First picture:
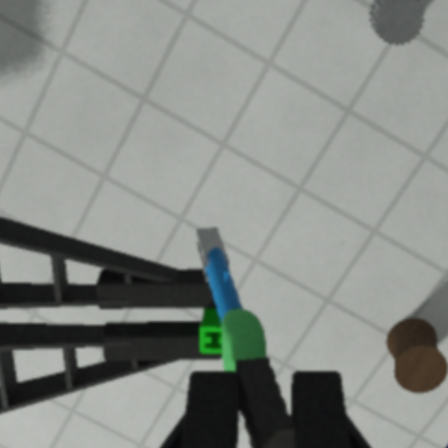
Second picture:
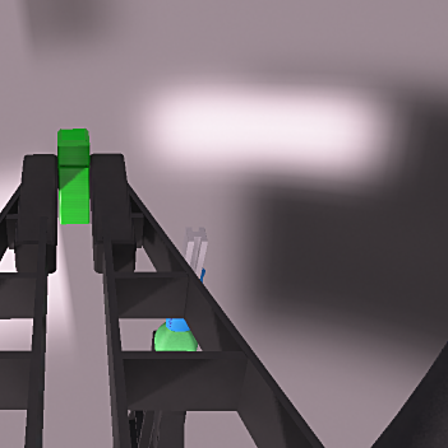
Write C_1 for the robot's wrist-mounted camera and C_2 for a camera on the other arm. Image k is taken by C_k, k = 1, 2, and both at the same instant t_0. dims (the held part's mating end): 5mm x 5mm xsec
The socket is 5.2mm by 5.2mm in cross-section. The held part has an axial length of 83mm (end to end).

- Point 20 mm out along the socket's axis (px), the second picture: [75, 273]
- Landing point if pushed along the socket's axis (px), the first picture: [208, 227]
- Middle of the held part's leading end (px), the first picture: [206, 237]
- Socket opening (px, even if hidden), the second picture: [74, 215]
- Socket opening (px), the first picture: [214, 340]
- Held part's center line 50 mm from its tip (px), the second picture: [176, 337]
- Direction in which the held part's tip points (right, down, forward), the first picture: [-0.14, -0.51, 0.85]
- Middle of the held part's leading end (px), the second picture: [196, 234]
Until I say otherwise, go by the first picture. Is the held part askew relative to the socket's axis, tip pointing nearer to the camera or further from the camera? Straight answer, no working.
Further
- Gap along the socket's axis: 5.8 mm
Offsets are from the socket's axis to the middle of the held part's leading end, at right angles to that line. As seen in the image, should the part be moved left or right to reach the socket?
Right
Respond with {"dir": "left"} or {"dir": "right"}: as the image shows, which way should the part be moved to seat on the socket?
{"dir": "right"}
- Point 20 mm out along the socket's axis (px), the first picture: [209, 382]
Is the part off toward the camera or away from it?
toward
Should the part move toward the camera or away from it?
away
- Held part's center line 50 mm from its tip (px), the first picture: [241, 343]
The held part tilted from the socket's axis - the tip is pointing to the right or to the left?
Left
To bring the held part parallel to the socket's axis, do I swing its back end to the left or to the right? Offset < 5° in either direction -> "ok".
Left
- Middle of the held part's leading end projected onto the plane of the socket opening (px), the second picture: [198, 216]
